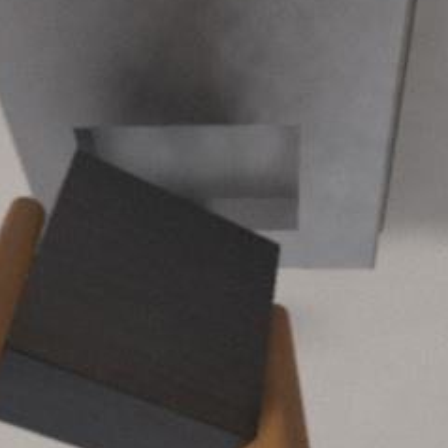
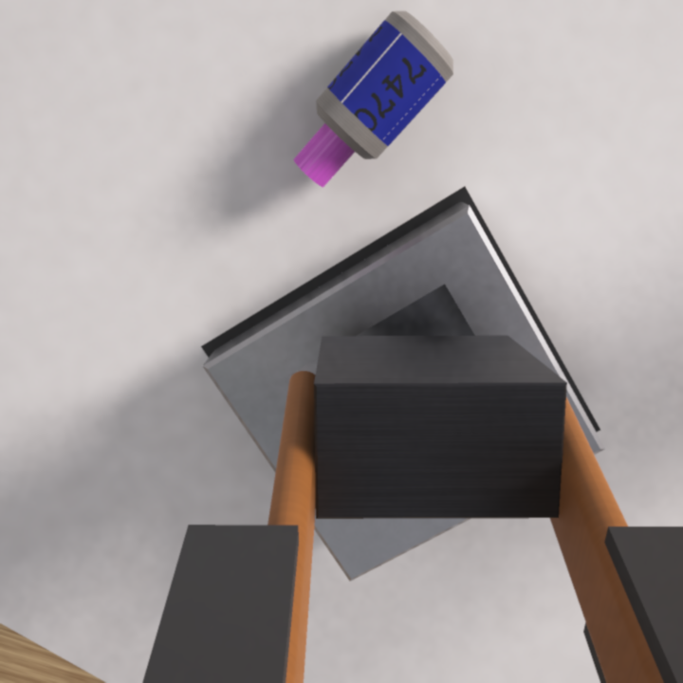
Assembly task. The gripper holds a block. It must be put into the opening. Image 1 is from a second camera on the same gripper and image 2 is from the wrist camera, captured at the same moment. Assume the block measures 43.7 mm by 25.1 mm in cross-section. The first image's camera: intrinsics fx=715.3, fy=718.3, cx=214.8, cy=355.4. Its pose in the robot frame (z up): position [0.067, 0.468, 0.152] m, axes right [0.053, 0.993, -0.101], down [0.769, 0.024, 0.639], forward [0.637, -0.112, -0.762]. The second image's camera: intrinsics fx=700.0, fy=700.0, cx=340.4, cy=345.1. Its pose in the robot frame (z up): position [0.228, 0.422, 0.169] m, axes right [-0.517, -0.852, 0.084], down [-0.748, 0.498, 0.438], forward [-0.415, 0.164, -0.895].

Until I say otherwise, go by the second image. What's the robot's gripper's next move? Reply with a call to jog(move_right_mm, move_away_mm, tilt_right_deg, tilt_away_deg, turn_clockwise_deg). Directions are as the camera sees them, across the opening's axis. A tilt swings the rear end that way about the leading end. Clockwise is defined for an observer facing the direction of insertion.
jog(-4.6, 1.6, -2, 3, -31)
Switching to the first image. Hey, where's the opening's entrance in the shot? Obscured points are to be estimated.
[191, 182]
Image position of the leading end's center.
[159, 234]
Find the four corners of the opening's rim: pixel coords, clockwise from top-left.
[72, 127], [300, 124], [298, 230], [100, 230]
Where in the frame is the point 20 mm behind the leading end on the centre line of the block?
[139, 310]
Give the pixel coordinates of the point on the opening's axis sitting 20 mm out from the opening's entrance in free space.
[181, 246]
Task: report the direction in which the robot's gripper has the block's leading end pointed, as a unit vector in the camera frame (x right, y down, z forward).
[0.14, -0.82, 0.56]
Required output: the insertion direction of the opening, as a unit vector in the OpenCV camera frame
[0.09, -0.80, 0.60]
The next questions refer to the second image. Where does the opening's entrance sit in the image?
[393, 375]
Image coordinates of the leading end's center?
[413, 387]
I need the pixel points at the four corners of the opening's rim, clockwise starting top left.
[288, 375], [444, 283], [498, 376], [345, 460]
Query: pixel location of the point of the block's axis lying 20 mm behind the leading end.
[423, 411]
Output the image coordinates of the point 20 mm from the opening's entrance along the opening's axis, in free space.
[396, 400]
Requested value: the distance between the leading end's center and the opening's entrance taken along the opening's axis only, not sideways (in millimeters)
17
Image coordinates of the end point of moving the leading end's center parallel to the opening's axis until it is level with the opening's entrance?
[409, 366]
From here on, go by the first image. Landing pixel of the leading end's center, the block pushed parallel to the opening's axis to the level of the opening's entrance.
[169, 181]
